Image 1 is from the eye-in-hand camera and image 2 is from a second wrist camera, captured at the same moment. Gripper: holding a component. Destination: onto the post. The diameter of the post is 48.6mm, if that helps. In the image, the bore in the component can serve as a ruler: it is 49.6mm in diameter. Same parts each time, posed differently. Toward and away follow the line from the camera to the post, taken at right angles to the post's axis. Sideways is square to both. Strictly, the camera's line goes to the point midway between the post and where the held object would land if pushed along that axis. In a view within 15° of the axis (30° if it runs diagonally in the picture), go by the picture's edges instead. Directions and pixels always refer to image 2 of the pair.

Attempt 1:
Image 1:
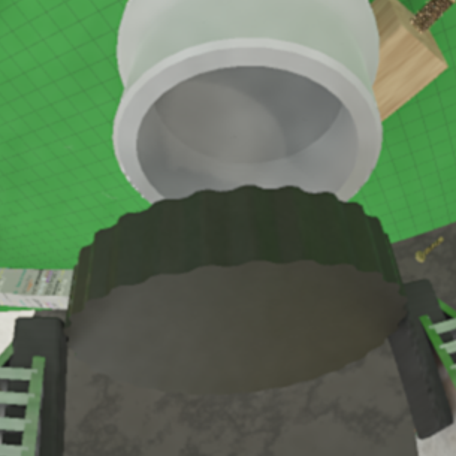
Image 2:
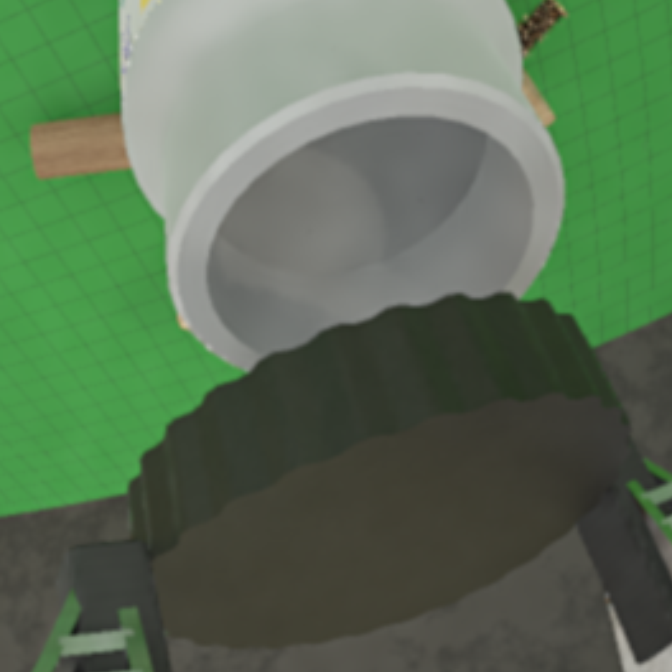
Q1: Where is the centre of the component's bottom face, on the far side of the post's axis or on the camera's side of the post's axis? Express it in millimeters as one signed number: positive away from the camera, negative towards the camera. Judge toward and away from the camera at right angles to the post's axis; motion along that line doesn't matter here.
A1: 10.9

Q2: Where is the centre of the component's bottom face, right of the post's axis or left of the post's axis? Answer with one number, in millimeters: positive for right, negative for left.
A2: -5.6

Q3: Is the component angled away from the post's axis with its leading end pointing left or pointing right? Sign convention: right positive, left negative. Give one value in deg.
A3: -6

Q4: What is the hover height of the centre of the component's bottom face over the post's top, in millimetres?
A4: 18.8

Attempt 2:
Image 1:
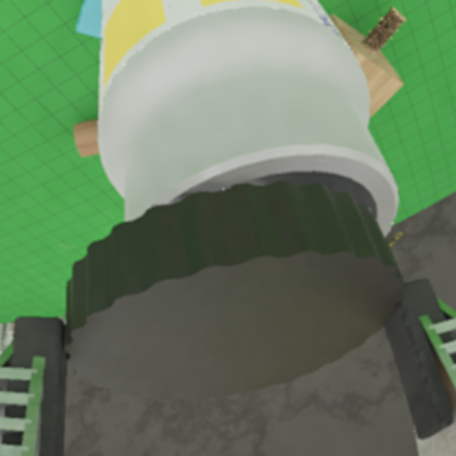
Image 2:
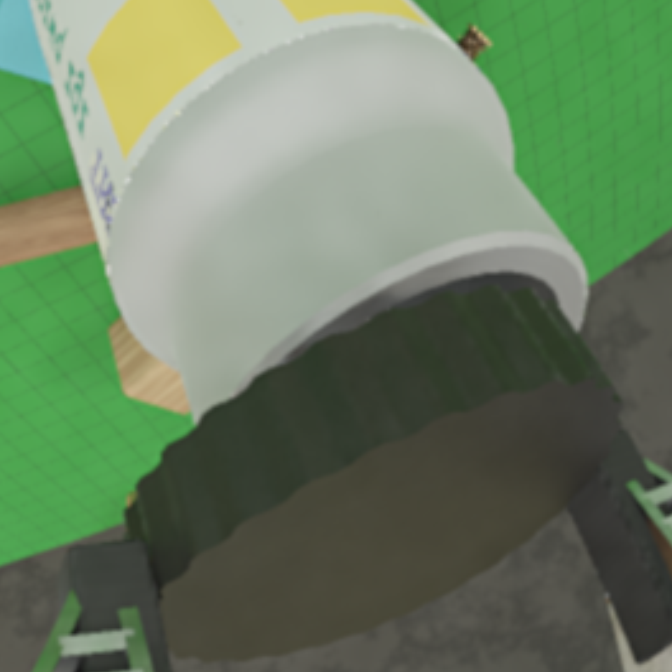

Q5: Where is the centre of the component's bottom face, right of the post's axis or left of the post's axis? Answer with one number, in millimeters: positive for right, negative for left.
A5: -8.0

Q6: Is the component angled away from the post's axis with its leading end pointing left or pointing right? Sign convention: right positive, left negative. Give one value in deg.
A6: -1

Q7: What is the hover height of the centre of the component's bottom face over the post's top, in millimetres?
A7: 4.5

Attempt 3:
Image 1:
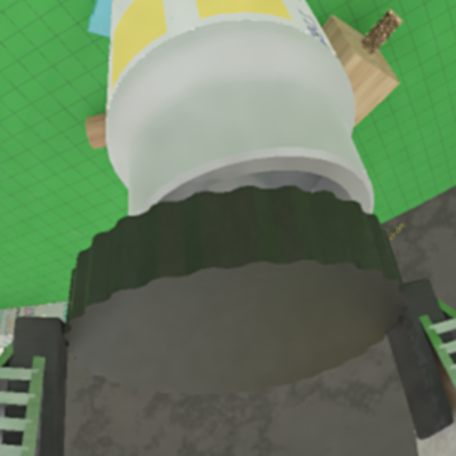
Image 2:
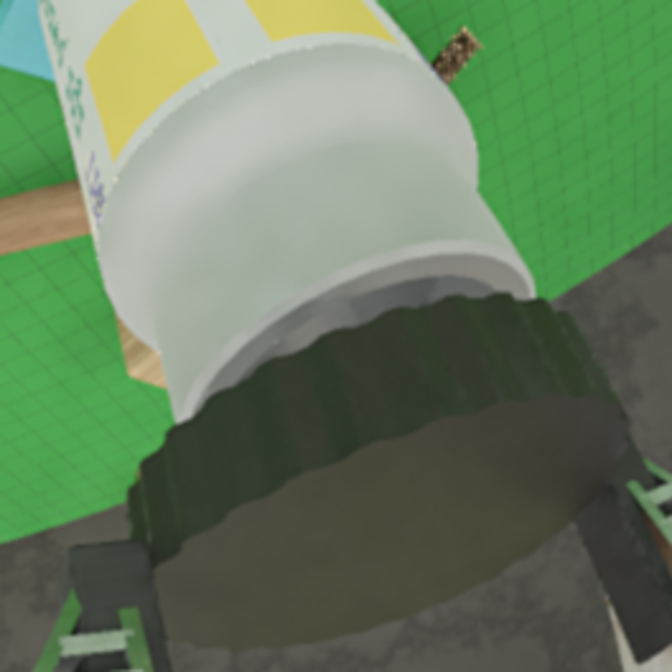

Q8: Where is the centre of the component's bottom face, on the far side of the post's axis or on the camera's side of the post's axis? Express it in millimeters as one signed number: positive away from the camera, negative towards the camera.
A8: -7.6

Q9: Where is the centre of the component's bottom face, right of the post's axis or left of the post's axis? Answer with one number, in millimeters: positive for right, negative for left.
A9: -3.2

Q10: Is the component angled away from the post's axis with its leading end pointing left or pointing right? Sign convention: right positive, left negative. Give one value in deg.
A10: 2

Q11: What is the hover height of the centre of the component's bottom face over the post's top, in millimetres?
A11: 12.5

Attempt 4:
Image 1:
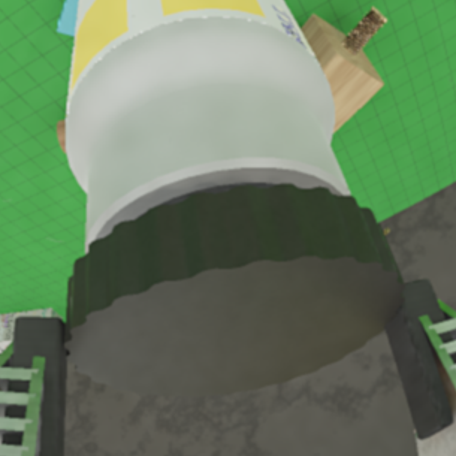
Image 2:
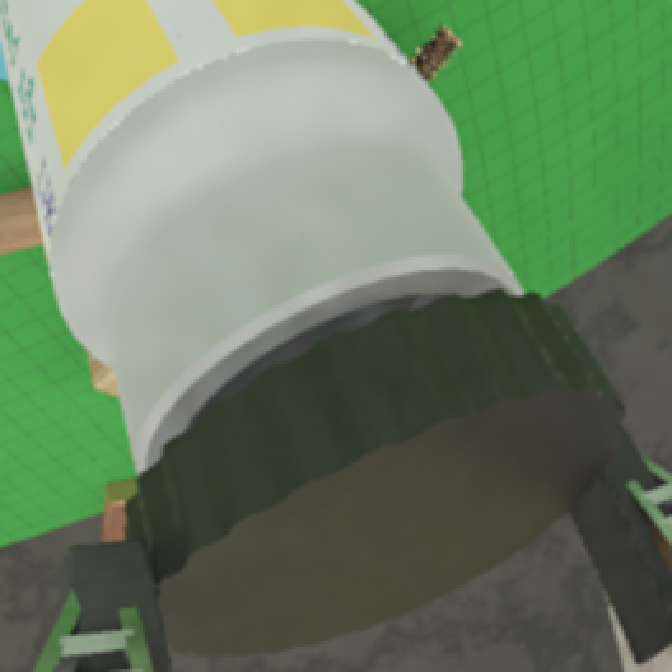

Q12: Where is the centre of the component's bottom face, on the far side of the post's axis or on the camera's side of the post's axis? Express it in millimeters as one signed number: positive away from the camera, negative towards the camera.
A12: 0.0

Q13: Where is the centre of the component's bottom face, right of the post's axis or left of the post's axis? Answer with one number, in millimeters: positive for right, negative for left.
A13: 0.0

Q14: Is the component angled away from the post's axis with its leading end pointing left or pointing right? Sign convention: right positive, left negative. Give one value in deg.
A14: 0

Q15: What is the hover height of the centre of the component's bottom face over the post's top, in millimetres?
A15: 6.3

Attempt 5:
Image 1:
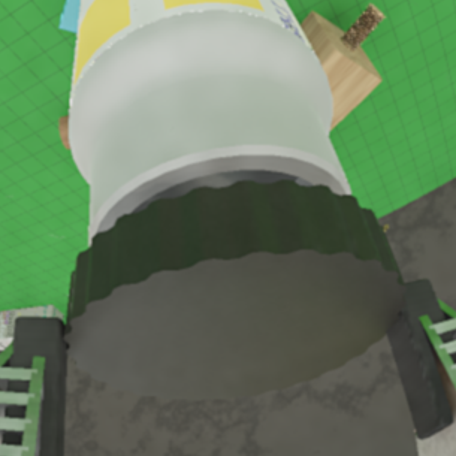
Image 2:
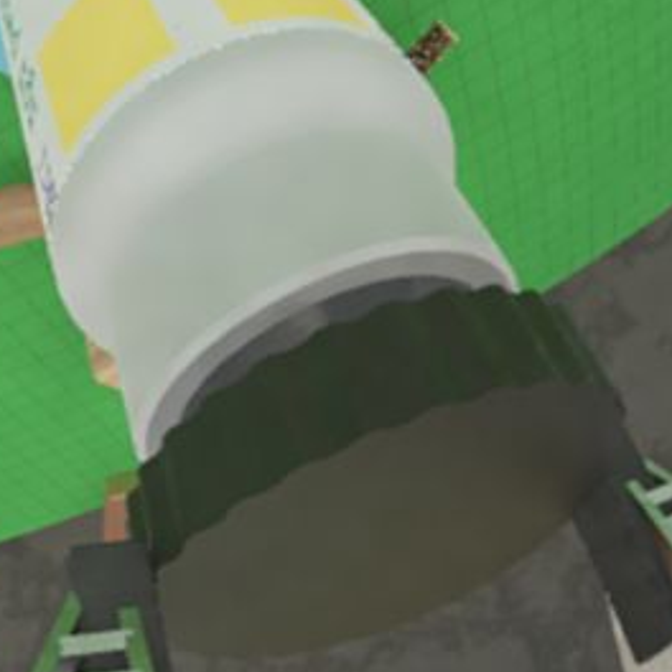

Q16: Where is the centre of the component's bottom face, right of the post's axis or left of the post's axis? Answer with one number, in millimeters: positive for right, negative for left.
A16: -0.2

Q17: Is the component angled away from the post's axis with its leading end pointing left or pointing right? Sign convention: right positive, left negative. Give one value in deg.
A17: 1

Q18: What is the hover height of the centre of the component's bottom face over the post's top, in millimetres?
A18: 9.1
